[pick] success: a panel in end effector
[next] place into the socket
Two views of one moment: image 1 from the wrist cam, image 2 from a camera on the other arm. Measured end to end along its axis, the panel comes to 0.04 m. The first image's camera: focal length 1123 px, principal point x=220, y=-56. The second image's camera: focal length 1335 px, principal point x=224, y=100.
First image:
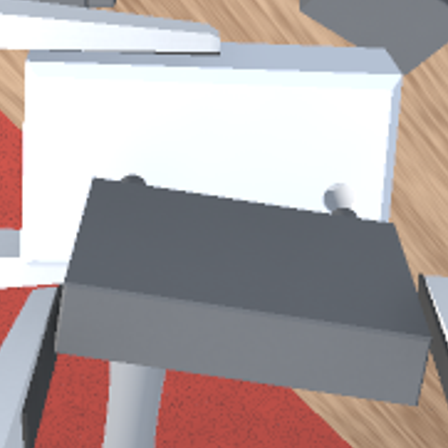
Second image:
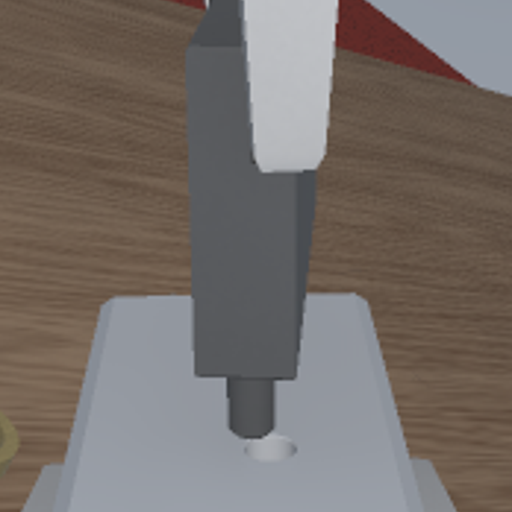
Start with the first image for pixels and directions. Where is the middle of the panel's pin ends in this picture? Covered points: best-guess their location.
x=238, y=203

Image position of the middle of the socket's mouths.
x=235, y=195

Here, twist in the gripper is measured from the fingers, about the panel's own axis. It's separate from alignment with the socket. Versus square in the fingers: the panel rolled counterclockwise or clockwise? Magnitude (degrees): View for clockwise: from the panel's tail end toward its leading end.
Clockwise, 11°

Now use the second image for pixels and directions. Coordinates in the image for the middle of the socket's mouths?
x=265, y=374

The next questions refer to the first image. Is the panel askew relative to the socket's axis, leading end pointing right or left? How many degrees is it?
Right, 3°

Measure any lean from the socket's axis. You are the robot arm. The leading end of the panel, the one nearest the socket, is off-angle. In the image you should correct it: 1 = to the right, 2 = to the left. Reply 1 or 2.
2

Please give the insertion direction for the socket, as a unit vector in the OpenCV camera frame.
[-0.06, -0.21, 0.98]

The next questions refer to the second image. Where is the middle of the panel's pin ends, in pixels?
x=264, y=350

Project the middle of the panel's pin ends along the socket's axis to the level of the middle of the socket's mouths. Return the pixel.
x=265, y=373

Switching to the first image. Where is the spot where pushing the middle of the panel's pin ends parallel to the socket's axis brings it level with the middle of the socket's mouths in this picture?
x=236, y=195

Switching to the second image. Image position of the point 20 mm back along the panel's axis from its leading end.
x=263, y=180

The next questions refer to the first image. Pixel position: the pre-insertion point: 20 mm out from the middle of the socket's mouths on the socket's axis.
x=246, y=256

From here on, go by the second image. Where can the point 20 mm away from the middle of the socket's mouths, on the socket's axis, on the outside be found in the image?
x=263, y=201

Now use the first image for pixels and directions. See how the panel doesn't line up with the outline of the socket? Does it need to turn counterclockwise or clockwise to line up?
counterclockwise

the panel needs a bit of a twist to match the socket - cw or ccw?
ccw
